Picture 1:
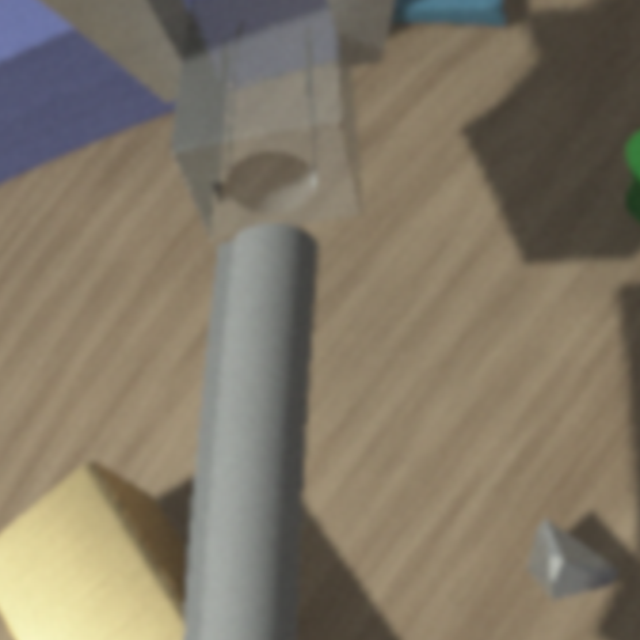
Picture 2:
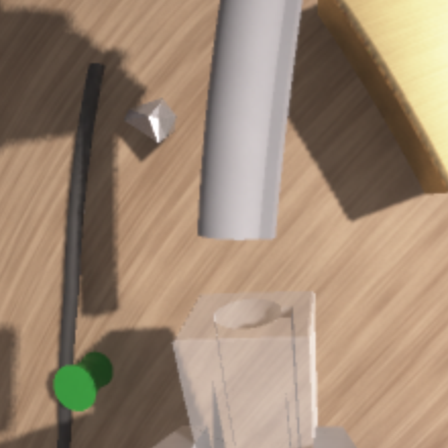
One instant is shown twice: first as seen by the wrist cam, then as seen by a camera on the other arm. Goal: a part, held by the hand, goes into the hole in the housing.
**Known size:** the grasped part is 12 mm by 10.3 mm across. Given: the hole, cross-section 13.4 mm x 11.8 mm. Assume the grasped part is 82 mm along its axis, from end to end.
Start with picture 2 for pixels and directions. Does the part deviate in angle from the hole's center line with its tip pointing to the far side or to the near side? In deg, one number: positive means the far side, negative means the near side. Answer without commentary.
-8

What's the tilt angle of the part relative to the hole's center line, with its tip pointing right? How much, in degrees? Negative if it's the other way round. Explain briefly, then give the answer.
Tip at (230, 235)
30 mm back along its center line: (248, 46)
If it were straight, that would be at (217, 41)
The difference has a component of 31.3 px right
At about 7.04 px/mm, that's 31.3 / 7.04 = 4.4 mm
Its back end leans asin(4.4 / 30) = 8° that way, so its tip points left
So: -8

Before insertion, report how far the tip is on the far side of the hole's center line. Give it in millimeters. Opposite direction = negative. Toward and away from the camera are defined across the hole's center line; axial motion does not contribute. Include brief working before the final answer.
Picture 2: tip at (230, 235), hole at (248, 312)
Picture 1: tip at (276, 246), hole at (271, 183)
Let g be the gap along the axis, d the offset away from picture 2's camera, and s the offset to the right in picture 2
s ≈ -1.6 mm
In picture 2 it looks 12.5 mm out along the axis: 0.9 g + 0.43 d = 12.5
In picture 1 it looks 0.7 mm across the axis (right is positive): 0.43 d - 0.9 s = 0.7
Solving: g = 14.7 mm, d = -1.7 mm
So: -1.7
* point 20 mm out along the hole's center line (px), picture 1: (270, 289)
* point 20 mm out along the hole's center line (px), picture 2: (237, 198)
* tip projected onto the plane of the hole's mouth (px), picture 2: (239, 318)
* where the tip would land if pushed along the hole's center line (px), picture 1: (276, 171)

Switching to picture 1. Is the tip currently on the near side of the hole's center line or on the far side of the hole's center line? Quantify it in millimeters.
2.2 mm to the near side

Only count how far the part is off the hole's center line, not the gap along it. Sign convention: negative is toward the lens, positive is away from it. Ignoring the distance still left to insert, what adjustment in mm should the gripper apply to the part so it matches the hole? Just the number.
2.2
